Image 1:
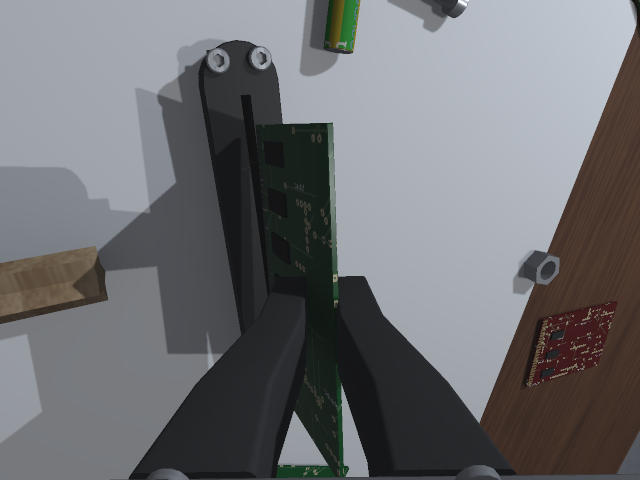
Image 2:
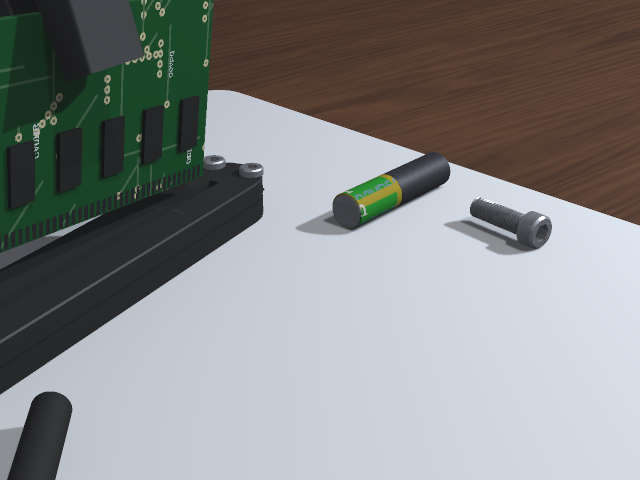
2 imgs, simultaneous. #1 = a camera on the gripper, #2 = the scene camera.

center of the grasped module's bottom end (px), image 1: [269, 266]
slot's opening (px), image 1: [264, 237]
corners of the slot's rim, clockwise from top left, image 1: [240, 98], [250, 97], [282, 344], [274, 347]
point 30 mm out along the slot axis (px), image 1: [289, 269]
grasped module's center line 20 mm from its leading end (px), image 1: [290, 286]
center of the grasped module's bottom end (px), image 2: [71, 224]
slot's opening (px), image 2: [101, 246]
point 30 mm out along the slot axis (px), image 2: [89, 127]
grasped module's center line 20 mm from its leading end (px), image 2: [72, 142]
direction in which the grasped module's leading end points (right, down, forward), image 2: [-0.10, 0.91, 0.39]
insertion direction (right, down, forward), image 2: [0.00, 0.91, 0.42]
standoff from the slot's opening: 0.0086 m
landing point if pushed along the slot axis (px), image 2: [75, 257]
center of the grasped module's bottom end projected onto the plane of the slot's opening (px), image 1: [263, 257]

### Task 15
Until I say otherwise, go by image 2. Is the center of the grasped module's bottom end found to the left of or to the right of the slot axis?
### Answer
left

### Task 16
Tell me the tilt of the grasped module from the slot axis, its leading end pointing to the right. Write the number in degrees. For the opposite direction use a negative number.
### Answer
-6

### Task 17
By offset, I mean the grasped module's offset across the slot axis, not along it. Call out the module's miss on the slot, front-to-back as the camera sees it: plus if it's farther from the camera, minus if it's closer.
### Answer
-5.0 mm

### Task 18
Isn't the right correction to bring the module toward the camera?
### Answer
No

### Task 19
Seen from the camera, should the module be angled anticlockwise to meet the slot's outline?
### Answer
Yes

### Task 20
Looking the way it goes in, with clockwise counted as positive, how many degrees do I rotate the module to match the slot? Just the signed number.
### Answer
-4
